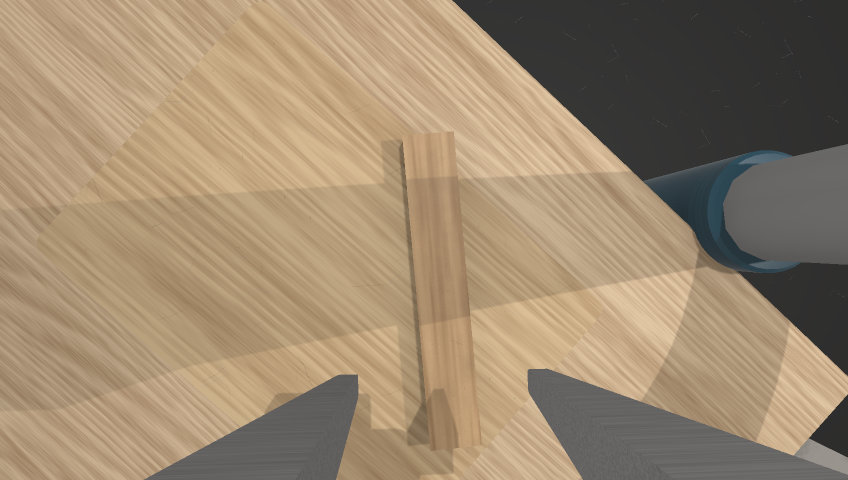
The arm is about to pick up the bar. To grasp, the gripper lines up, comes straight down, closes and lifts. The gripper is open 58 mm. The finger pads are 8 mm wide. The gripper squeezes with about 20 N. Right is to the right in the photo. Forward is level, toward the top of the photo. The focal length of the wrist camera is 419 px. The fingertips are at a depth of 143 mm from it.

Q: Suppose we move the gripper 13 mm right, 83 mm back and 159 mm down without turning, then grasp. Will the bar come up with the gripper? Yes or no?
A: Yes

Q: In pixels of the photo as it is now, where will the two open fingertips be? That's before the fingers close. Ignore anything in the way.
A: [404, 424] and [485, 422]

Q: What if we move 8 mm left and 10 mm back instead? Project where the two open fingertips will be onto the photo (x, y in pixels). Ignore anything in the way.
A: [334, 415] and [503, 410]

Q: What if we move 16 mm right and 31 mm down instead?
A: [407, 359] and [545, 355]
